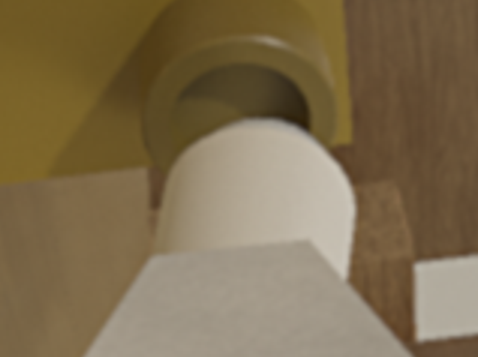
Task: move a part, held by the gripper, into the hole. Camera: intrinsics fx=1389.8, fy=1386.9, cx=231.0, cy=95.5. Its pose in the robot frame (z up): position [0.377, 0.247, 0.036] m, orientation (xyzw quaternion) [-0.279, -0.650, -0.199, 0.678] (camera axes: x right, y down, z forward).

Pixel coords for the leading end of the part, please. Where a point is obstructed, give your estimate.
(263, 178)
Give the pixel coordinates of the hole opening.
(240, 124)
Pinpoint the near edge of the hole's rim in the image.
(232, 63)
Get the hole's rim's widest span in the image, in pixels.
141
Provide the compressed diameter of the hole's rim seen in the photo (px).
118
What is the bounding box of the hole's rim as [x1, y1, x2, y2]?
[169, 62, 311, 182]
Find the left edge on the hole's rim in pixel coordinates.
(170, 133)
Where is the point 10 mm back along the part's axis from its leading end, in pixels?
(254, 230)
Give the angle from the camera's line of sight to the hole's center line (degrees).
32.8
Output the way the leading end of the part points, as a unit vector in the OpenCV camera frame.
[0.11, -0.50, 0.86]
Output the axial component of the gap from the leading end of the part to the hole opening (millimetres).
10
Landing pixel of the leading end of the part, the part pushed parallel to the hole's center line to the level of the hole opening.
(256, 130)
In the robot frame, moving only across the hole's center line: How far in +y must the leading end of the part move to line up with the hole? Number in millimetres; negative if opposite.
-1
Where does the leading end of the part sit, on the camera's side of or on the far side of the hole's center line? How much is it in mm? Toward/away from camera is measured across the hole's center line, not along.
1 mm to the far side
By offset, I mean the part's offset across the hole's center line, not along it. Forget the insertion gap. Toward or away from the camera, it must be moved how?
Toward the camera
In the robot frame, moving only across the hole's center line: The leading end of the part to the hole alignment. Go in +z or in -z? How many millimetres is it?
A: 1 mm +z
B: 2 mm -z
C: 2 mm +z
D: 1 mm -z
B
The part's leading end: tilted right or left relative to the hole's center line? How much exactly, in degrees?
9.9° right
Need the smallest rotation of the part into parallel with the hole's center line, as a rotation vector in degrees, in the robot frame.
[-1, -10, 2]
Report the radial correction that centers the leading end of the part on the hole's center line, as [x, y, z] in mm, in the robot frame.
[-0.2, -1.1, -1.8]
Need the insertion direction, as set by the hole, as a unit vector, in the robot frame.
[-0.99, 0.14, 0.00]
